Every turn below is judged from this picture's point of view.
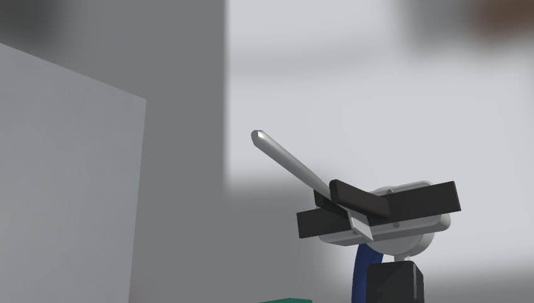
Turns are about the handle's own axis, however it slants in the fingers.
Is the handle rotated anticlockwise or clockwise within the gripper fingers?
anticlockwise
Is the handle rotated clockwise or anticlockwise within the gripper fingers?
anticlockwise
